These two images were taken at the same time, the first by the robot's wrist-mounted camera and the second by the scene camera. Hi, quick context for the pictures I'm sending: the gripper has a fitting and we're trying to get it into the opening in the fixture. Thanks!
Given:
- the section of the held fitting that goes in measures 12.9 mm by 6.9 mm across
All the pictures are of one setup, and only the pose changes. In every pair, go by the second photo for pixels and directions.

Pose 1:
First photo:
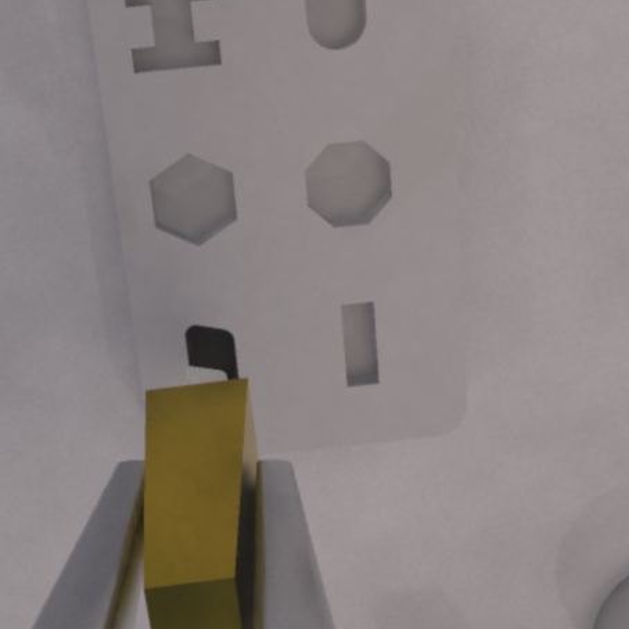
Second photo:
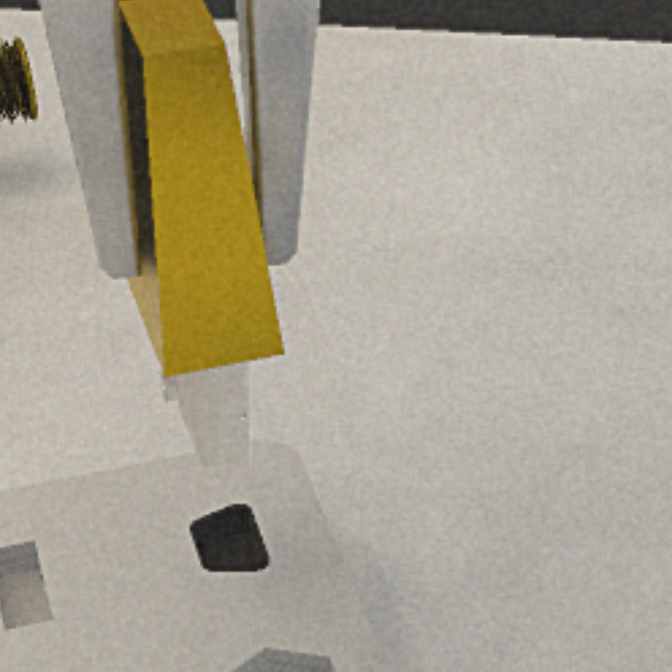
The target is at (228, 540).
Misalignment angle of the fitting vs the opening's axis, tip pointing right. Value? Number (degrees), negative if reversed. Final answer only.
0
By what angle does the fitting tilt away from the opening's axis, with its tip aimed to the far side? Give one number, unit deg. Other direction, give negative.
0
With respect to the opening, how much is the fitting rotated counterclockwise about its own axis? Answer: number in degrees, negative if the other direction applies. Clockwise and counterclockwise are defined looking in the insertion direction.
1
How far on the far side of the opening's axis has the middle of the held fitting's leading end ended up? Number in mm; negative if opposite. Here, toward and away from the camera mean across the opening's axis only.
-0.4
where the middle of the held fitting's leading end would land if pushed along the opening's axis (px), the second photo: (229, 542)
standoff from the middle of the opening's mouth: 18.4 mm

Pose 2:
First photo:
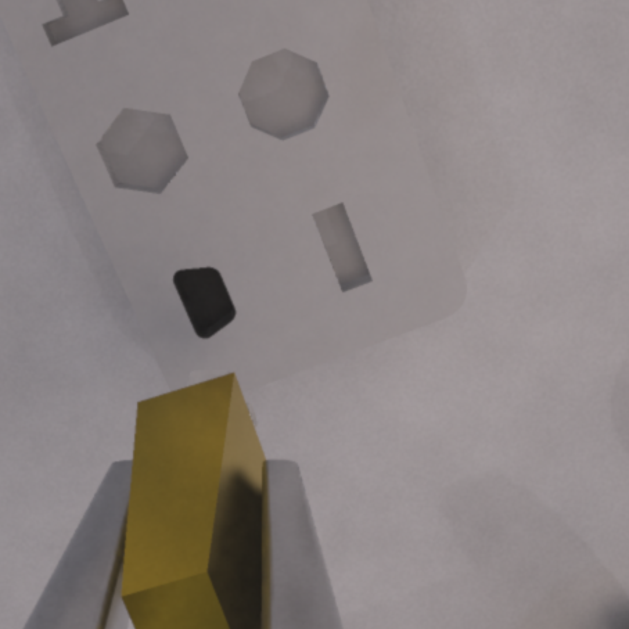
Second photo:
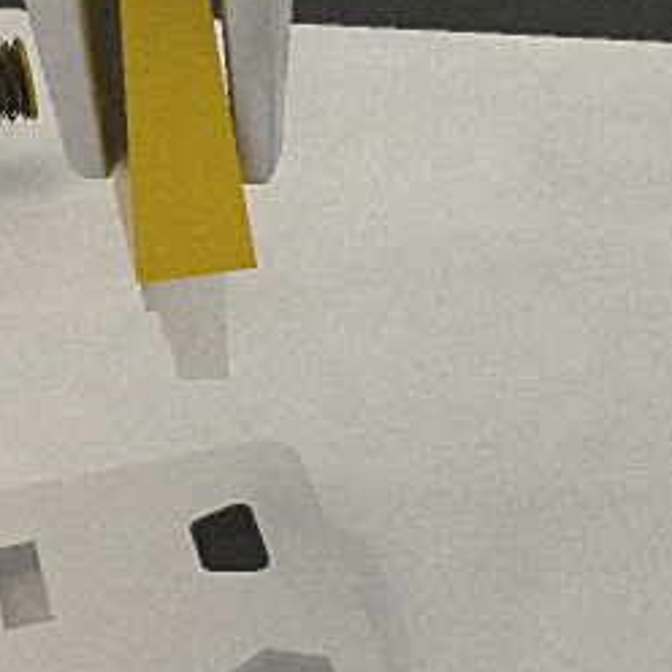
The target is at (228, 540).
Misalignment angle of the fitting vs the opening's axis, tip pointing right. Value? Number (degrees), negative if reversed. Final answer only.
0
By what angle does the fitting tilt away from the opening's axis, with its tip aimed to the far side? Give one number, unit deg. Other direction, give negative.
0
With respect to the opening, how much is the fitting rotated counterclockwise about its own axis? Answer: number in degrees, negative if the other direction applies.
-3
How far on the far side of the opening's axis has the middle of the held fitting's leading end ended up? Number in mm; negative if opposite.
10.8
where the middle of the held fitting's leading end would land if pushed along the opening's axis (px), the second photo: (214, 494)
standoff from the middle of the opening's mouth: 25.2 mm

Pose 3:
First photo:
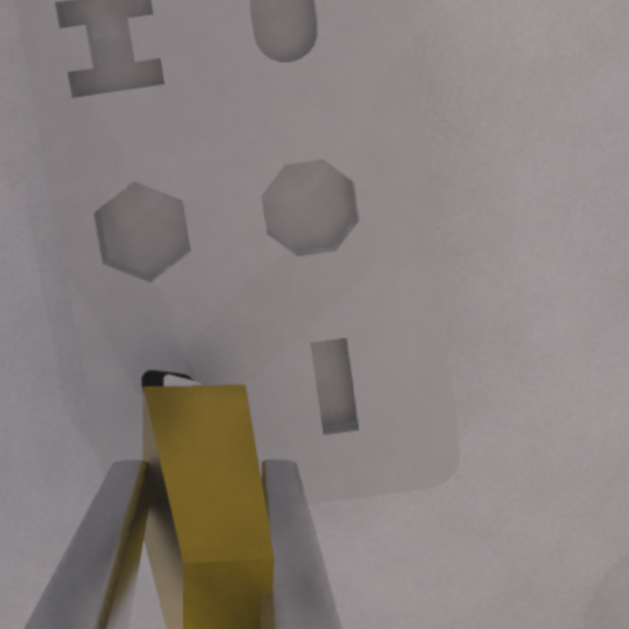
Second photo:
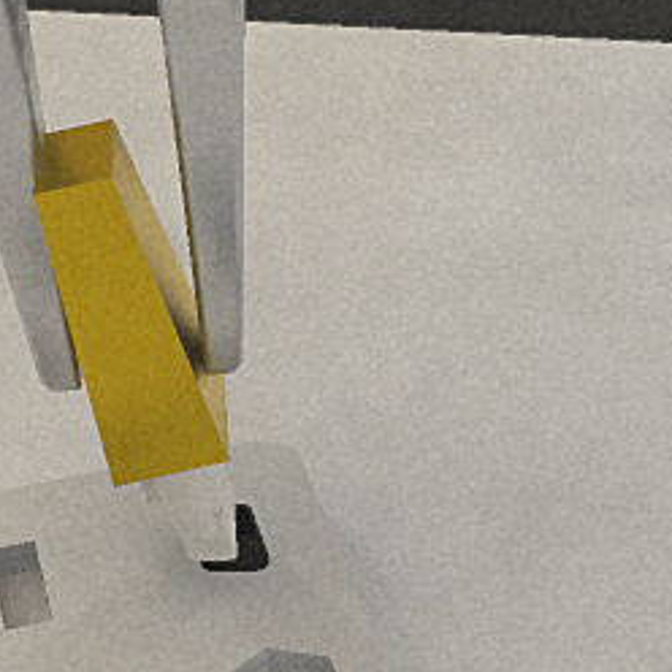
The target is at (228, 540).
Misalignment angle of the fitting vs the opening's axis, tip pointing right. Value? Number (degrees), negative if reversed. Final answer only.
10
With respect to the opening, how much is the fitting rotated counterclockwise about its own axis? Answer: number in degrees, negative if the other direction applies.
-10
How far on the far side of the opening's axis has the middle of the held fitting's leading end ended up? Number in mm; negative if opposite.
-0.8
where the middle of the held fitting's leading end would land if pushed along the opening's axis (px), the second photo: (213, 545)
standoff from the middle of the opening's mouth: 1.9 mm

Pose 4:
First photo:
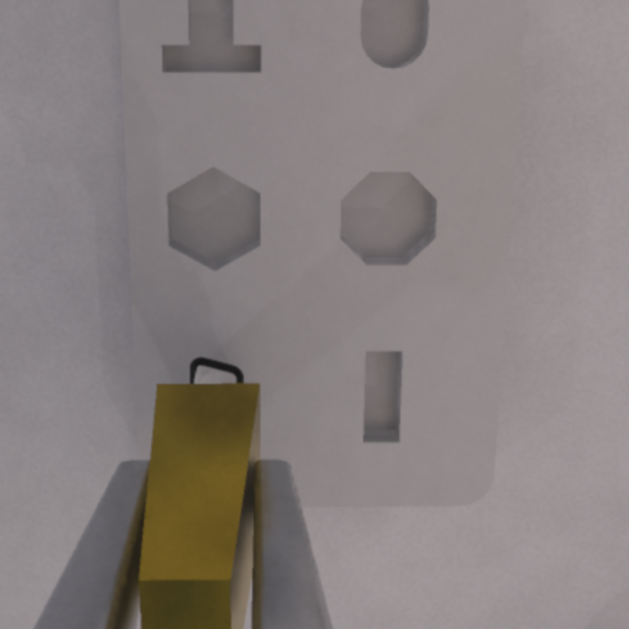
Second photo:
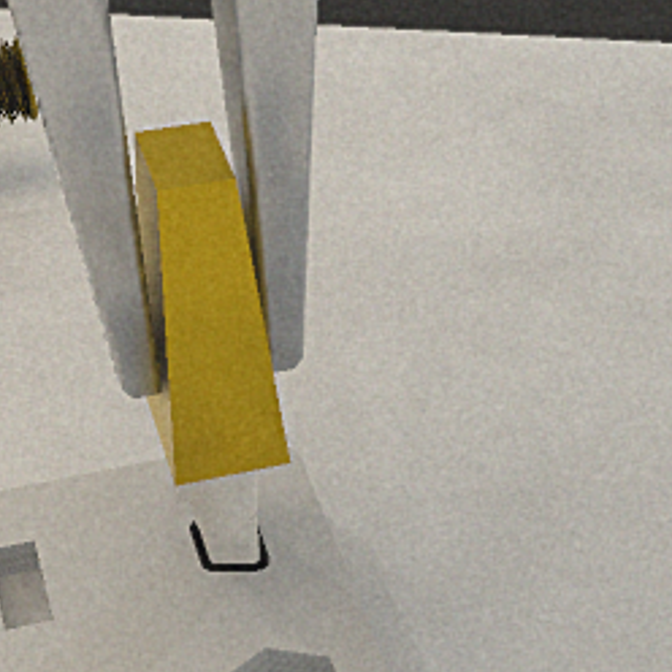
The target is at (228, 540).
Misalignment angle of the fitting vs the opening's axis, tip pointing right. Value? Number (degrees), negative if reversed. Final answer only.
0
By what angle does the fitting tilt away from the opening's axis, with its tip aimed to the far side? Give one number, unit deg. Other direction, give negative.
0
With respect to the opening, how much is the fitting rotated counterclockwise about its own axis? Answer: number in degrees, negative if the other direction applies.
0
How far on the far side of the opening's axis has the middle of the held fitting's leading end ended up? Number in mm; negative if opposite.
0.0
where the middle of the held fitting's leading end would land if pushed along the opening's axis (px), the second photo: (228, 540)
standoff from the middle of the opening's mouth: 0.1 mm

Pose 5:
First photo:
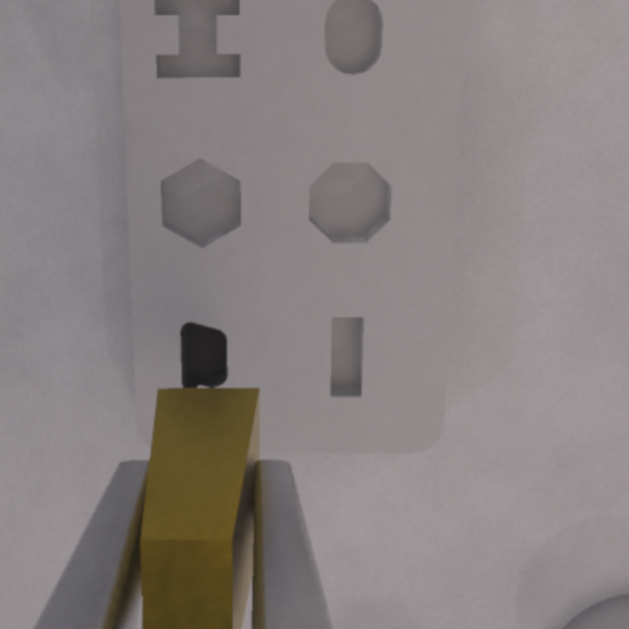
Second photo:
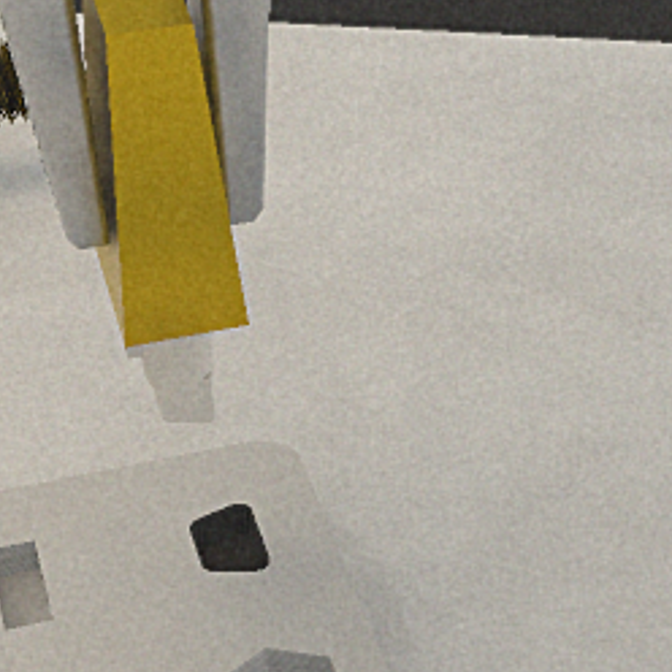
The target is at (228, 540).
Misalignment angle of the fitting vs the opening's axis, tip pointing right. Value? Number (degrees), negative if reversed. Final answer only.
-1
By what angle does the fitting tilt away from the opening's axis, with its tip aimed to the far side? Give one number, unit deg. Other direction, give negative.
7
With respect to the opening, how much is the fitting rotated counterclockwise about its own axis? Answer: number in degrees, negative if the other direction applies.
0
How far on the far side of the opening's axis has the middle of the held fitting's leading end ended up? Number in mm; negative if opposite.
1.1
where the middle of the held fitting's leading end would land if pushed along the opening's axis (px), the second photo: (199, 538)
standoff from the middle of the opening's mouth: 26.0 mm

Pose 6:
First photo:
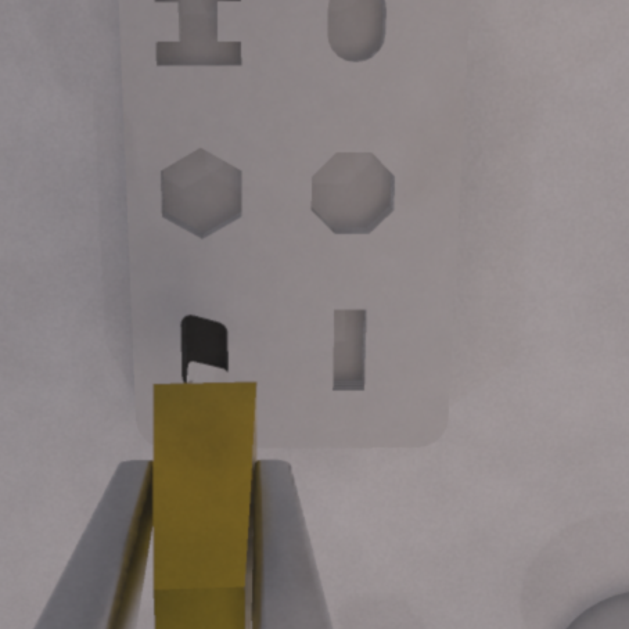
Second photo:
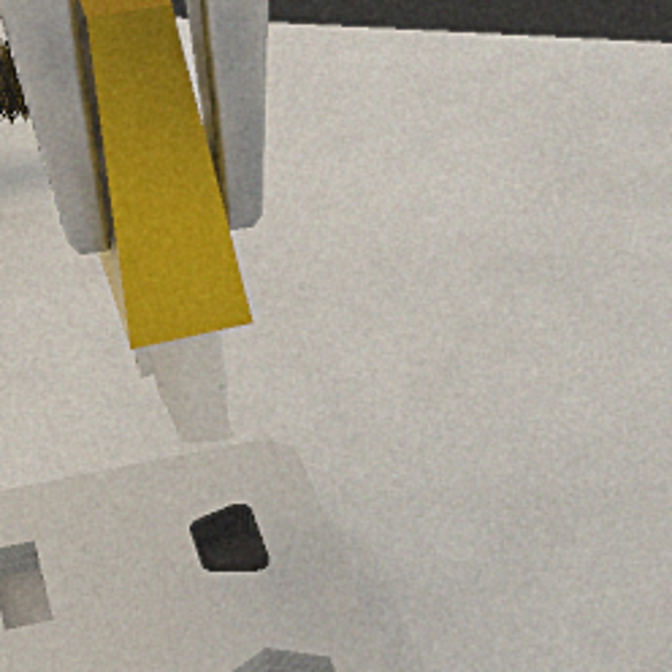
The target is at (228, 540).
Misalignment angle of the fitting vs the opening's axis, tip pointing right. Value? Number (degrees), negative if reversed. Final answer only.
3
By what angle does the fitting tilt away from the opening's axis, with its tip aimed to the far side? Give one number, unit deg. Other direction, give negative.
-1
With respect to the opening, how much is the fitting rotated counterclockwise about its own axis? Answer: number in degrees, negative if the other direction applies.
0
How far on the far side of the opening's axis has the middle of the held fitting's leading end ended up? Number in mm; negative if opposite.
-1.1
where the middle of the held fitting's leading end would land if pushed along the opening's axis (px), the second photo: (213, 547)
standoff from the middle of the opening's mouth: 23.3 mm
